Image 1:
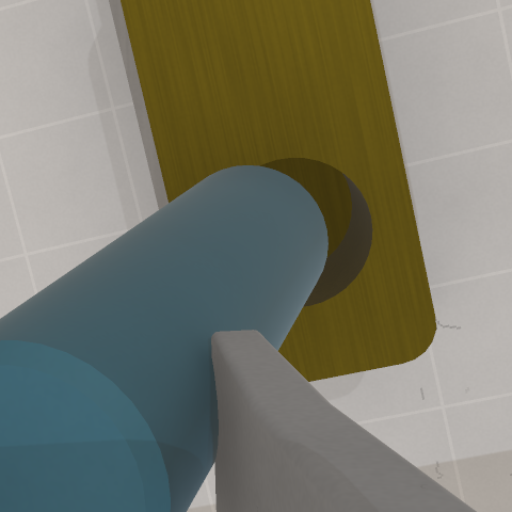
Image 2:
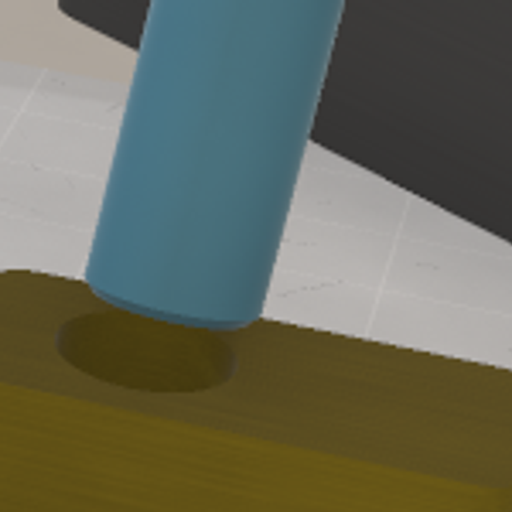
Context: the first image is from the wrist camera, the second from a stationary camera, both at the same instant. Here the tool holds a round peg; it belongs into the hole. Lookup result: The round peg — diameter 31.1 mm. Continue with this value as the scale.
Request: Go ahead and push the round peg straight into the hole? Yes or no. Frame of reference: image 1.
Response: No. Tilt the round peg's back end 12.8° to the right, pivoting on its leading end. Move the round peg 8.9 mm to the right and 0.6 mm toward the top of the picture. Then slide it straight in.

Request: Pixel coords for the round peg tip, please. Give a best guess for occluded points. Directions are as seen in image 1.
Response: (250, 239)

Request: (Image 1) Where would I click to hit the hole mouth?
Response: (293, 233)

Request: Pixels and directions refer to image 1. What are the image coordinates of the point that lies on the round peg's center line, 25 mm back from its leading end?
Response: (226, 266)

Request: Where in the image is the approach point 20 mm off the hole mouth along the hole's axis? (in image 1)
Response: (302, 252)

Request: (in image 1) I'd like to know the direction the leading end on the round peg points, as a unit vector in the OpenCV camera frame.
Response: [0.38, -0.20, 0.90]

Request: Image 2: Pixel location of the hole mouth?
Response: (145, 351)

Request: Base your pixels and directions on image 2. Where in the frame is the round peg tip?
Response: (169, 305)

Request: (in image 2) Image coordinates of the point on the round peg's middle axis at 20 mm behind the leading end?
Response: (198, 192)

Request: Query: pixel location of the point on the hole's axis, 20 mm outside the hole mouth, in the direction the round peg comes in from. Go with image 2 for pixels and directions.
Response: (166, 243)

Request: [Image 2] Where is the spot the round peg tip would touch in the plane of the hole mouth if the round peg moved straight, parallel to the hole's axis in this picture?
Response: (164, 333)

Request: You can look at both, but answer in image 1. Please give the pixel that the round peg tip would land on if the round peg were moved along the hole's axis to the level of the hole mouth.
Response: (249, 235)

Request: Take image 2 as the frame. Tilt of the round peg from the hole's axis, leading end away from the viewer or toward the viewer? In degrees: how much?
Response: 12.4° toward
